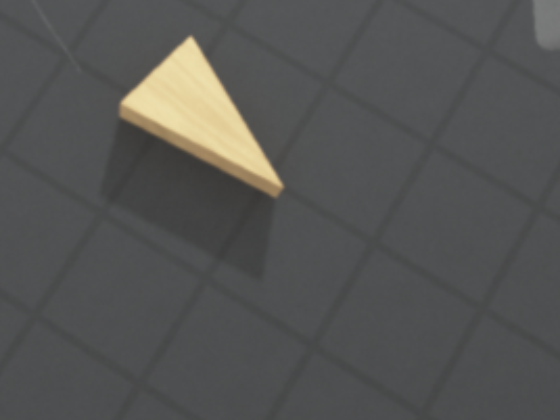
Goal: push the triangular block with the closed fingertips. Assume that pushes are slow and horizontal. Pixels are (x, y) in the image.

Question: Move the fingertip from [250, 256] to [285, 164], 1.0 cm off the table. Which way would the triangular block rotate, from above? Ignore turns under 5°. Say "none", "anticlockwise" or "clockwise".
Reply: anticlockwise
